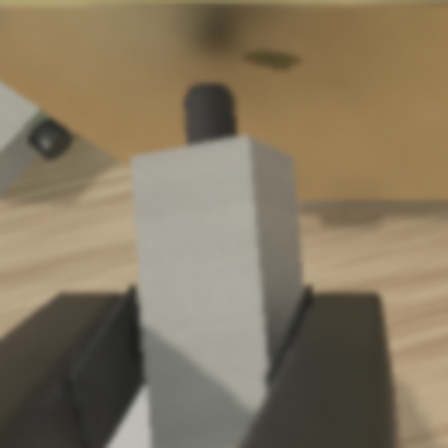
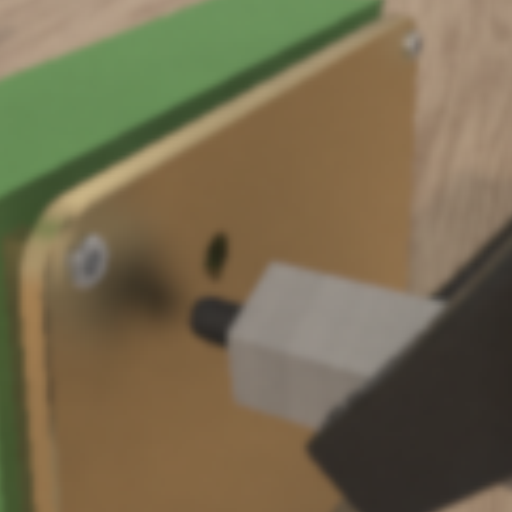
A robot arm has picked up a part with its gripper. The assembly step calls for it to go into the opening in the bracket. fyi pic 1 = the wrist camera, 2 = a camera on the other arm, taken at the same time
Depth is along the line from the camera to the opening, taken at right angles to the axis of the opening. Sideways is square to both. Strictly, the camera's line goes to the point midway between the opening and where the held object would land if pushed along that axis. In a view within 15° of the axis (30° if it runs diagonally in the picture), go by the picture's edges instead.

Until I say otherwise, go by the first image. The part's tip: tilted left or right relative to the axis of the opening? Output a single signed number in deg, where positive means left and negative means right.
7
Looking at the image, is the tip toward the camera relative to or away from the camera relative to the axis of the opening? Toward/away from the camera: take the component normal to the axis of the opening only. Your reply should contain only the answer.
away
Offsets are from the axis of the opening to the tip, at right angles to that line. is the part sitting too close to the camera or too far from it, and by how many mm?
too far from the camera, 6 mm
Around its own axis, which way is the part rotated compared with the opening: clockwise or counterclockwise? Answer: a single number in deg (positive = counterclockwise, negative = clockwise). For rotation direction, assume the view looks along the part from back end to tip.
11
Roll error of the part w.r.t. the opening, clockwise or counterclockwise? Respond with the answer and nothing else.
counterclockwise
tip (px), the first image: (208, 88)
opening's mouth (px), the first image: (271, 59)
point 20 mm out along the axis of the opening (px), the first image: (263, 255)
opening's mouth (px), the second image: (216, 254)
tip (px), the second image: (196, 314)
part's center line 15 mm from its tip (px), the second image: (318, 348)
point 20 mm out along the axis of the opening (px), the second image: (368, 302)
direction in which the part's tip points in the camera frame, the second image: [-0.87, -0.11, 0.47]
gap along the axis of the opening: 2 mm
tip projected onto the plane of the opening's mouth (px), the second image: (183, 309)
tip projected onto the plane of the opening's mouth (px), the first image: (209, 70)
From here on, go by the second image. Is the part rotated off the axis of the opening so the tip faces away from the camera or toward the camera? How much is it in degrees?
toward, 6°
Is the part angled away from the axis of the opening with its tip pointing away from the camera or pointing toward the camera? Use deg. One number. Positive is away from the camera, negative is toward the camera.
-6
